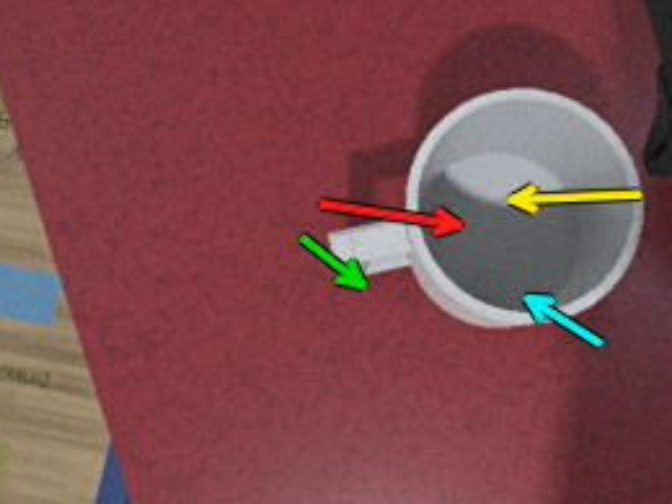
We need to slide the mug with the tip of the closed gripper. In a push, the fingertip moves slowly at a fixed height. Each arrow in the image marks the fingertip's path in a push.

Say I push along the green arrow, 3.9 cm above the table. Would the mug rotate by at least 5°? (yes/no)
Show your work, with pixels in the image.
The push goes from [303, 239] to [361, 284].
In the image, it goes mostly right.
The center of mass is at [491, 226].
The push's line passes below the center of mass.
Pushing right, below the center of mass, turns it counterclockwise.
Answer: yes
